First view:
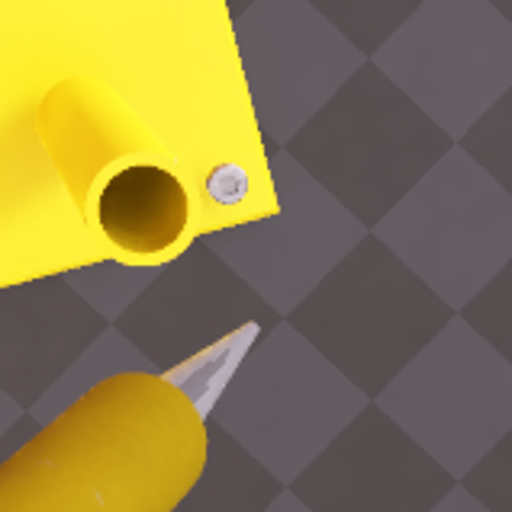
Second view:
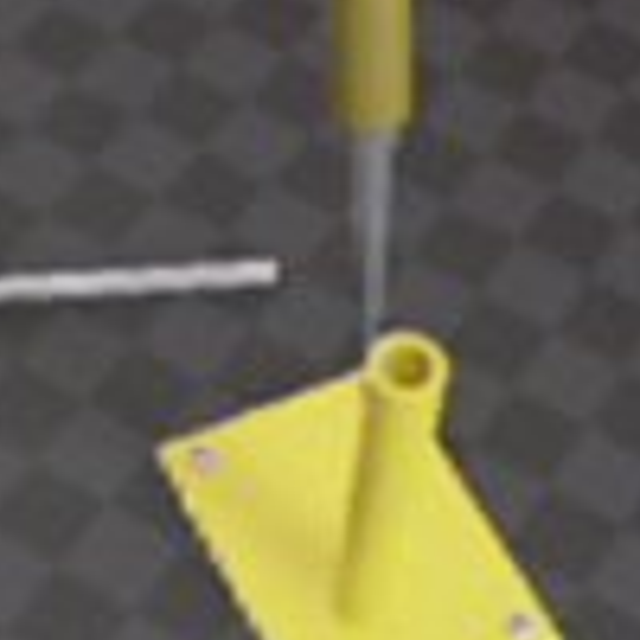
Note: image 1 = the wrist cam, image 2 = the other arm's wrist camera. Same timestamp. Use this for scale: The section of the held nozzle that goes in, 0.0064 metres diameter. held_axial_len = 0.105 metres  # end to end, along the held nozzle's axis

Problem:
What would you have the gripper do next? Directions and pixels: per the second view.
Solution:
Tilt the held nozzle's back end 8° right and 20° towards the camera, pivoting on its tip. Move the held nozzle 5 mm right and 11 mm away from the camera. Then guide it straight in.
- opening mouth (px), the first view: x=143, y=209
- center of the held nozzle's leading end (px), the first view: x=252, y=329
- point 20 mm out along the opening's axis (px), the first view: x=169, y=246
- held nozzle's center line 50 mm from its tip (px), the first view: x=100, y=478
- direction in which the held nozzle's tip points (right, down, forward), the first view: [0.34, -0.10, 0.93]
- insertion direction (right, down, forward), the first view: [-0.02, -0.09, 1.00]
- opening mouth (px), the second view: x=406, y=366
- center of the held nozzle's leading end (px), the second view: x=370, y=364
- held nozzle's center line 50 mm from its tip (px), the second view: x=368, y=37
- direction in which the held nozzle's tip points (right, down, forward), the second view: [0.03, 0.88, 0.47]
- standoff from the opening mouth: 14 mm
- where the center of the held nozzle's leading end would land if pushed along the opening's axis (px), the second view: x=360, y=421
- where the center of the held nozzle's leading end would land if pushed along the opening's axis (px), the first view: x=229, y=298
